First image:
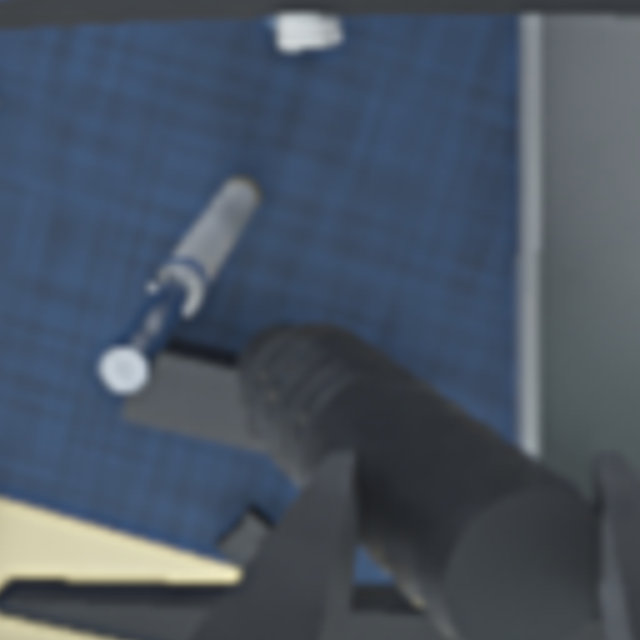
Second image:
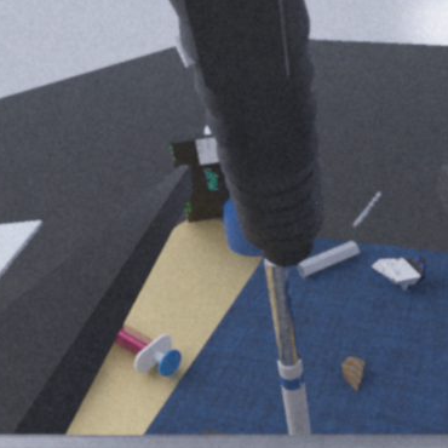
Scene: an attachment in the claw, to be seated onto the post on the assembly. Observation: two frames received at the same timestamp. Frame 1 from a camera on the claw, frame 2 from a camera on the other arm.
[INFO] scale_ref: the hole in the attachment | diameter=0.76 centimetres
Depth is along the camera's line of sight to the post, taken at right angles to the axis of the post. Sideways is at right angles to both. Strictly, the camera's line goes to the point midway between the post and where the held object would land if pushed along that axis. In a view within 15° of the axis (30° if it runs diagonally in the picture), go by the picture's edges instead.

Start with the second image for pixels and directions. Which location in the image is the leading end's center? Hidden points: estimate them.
(287,243)
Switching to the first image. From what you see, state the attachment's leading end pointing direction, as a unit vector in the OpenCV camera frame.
[-0.42, -0.34, 0.84]
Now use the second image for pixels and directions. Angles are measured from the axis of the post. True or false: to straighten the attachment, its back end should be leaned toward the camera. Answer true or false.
false
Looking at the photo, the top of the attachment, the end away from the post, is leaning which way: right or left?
left
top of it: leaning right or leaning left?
left
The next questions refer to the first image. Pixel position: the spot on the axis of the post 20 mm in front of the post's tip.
(96,412)
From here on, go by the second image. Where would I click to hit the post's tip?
(274,259)
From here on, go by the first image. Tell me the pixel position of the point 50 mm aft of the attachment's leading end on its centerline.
(419,483)
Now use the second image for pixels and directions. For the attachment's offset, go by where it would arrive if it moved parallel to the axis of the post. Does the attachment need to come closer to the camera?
No.
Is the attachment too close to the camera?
Yes.
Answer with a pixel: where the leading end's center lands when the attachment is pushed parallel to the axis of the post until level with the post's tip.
(296,319)
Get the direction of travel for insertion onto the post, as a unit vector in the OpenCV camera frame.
[0.08, 0.89, 0.45]
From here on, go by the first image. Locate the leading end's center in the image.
(281,368)
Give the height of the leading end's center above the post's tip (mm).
25.4 mm
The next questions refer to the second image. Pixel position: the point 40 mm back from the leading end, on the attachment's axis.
(266,137)
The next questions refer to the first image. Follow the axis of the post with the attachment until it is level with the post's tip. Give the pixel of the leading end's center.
(300,318)
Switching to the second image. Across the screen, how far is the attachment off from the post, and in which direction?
4.1 mm to the right
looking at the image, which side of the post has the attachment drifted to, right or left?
right
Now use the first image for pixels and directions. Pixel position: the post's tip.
(123,370)
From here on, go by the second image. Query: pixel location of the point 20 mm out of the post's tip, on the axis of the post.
(267,207)
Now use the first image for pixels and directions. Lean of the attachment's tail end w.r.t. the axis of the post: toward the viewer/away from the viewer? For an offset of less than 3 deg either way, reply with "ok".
toward
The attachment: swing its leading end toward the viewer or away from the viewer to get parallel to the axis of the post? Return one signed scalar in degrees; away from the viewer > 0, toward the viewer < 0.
-14.1
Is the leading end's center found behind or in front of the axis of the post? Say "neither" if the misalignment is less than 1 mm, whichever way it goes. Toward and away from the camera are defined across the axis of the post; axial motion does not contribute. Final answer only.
in front
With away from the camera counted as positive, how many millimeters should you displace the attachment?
21.7 mm
